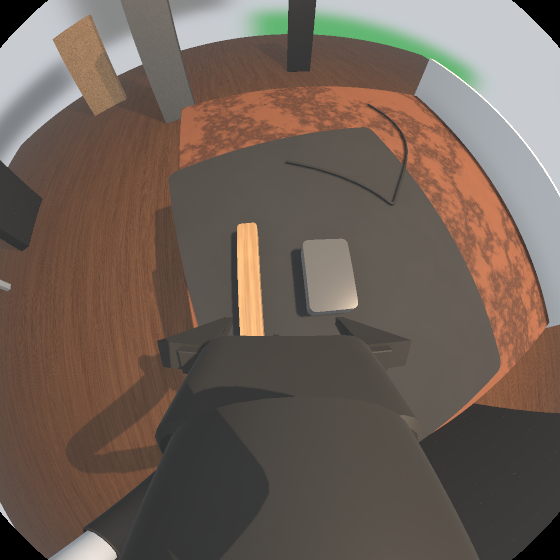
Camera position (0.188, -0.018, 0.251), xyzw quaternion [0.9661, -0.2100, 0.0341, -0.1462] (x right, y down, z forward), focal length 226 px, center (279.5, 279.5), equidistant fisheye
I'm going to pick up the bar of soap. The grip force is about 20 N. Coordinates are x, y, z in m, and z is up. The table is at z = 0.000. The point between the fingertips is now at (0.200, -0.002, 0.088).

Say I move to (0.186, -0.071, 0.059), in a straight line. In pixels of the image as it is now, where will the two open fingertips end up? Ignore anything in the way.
(257, 404) and (346, 401)

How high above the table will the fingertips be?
0.059 m

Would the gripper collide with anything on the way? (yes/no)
no
